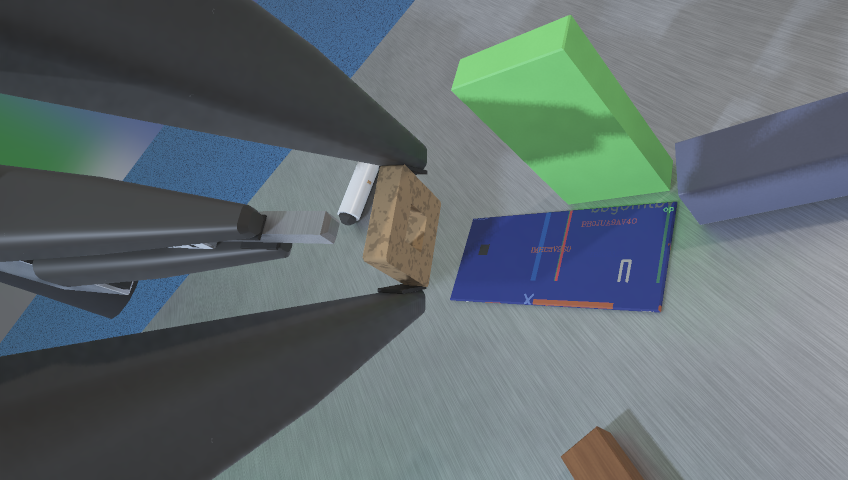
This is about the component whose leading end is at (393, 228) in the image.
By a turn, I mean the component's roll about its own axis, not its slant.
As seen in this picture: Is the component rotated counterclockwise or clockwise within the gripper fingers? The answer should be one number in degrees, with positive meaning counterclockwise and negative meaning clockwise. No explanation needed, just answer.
-20
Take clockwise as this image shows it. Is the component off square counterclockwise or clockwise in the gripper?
clockwise
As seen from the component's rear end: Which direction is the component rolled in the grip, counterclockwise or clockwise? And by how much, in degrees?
clockwise, 20 degrees
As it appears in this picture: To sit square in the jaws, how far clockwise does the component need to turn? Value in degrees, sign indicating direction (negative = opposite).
-20
